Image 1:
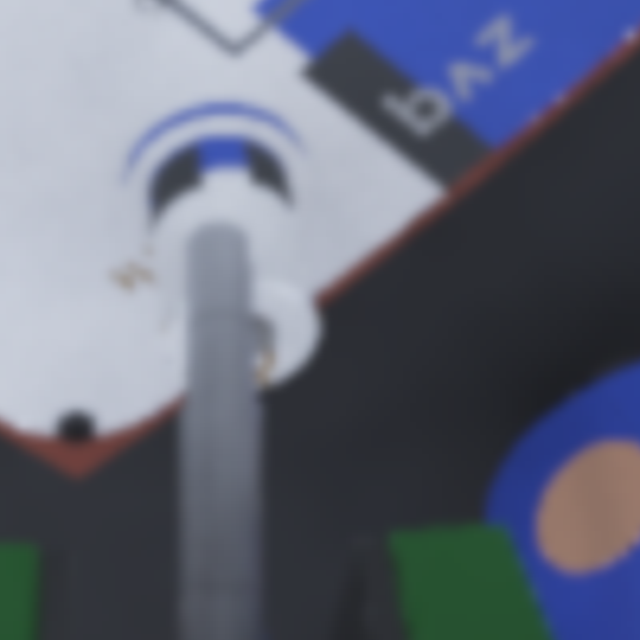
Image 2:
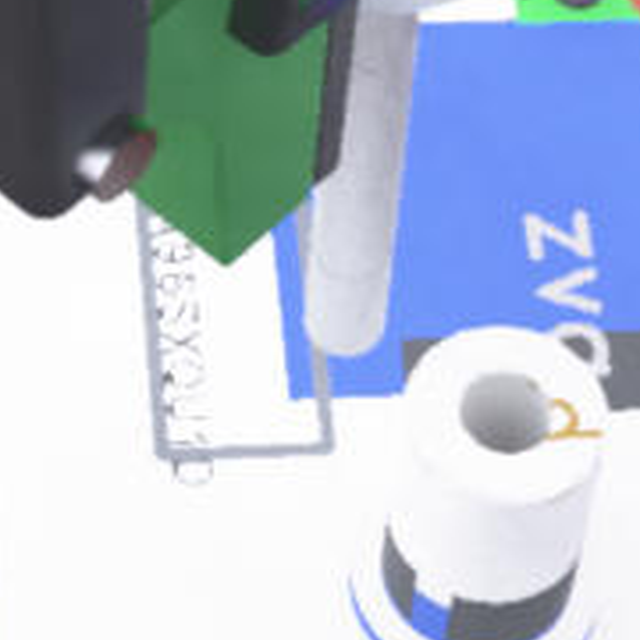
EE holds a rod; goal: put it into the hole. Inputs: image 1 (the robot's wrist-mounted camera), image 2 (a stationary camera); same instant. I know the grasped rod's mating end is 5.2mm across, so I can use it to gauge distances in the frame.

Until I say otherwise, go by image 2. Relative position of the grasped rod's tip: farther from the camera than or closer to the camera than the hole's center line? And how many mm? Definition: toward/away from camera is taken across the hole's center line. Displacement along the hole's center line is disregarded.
farther, 4.0 mm

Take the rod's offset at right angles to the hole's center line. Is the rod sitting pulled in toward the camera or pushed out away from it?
Pushed out away from the camera, 4.0 mm.
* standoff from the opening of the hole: 1.0 mm
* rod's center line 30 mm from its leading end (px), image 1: (222, 551)
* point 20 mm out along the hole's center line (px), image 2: (539, 237)
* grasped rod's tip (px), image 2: (344, 321)
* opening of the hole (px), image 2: (506, 411)

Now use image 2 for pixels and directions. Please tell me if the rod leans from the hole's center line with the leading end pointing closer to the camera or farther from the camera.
farther

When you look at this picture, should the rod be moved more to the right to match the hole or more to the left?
right

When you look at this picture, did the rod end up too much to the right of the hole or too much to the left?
left
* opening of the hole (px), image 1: (239, 340)

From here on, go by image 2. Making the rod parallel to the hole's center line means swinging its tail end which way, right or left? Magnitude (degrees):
right, 1°
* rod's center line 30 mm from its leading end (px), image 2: (369, 75)
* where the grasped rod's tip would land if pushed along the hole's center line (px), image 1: (216, 237)
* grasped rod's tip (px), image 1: (217, 245)
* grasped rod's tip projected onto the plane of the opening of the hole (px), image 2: (343, 329)
